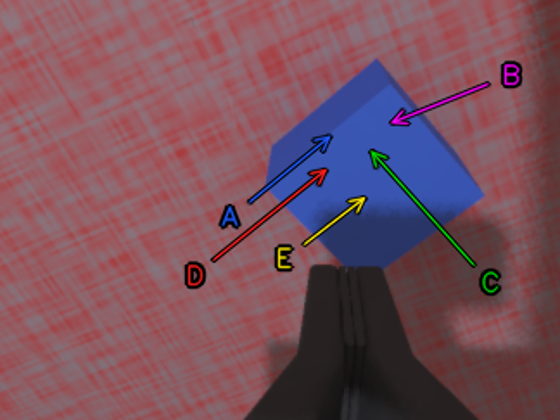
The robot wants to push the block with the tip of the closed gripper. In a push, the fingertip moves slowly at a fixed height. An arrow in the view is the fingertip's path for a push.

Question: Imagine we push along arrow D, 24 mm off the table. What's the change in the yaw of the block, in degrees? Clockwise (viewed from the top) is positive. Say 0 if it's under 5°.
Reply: 26
